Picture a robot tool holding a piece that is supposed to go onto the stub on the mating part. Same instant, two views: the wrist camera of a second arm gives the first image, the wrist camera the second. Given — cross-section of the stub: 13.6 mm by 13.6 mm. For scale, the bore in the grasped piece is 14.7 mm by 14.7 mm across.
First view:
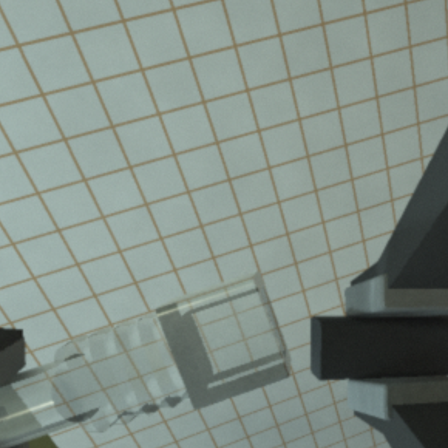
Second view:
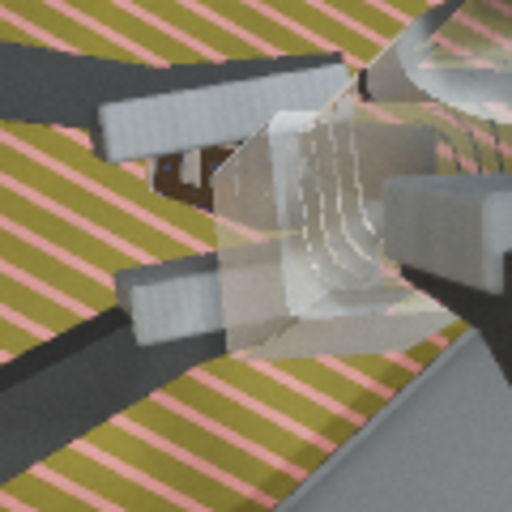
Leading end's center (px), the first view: (274, 320)
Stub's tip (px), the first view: (315, 347)
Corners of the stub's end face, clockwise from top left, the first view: (310, 315), (321, 321), (320, 382), (310, 371)
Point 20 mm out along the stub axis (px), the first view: (225, 350)
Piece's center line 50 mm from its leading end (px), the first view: (34, 402)
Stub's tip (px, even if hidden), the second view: (382, 184)
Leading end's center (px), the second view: (311, 261)
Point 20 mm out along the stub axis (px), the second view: (427, 192)
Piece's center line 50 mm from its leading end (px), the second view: (505, 110)
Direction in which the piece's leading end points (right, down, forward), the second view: [-0.44, 0.38, 0.81]
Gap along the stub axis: 10.7 mm
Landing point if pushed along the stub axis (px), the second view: (292, 253)
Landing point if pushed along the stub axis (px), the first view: (324, 320)
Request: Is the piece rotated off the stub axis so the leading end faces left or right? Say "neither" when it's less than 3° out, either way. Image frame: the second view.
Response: Left
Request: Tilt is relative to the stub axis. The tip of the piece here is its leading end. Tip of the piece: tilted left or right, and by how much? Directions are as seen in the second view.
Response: Left by 8°
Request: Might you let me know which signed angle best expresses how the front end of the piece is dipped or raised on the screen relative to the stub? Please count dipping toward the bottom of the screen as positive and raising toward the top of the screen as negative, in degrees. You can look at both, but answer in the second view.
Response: +20°
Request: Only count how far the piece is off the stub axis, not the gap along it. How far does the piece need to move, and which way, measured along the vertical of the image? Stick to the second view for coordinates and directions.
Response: 7.8 mm toward the top
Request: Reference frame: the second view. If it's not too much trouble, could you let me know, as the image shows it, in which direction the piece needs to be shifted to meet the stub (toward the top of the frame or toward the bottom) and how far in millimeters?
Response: Toward the top of the frame, 7.8 mm
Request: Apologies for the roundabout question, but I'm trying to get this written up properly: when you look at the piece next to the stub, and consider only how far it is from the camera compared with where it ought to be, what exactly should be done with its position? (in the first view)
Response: Move it farther from the camera
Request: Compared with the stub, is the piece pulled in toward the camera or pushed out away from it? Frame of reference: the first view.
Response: Pulled in
